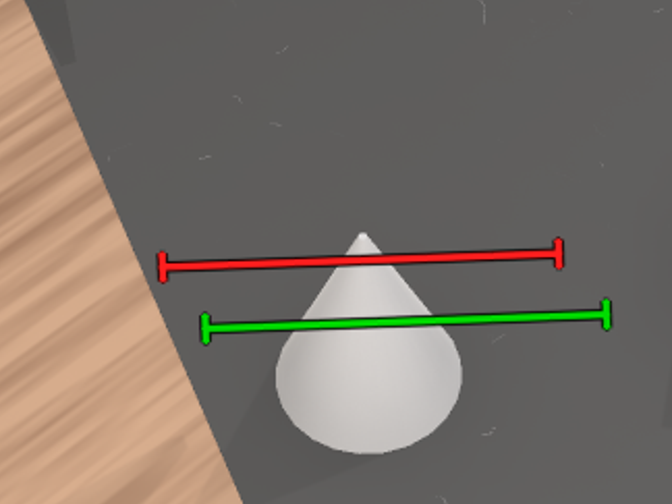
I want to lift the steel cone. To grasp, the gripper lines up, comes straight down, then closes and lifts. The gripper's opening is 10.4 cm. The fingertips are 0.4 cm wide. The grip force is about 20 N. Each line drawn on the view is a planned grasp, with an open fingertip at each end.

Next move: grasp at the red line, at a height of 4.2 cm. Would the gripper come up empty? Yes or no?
Yes
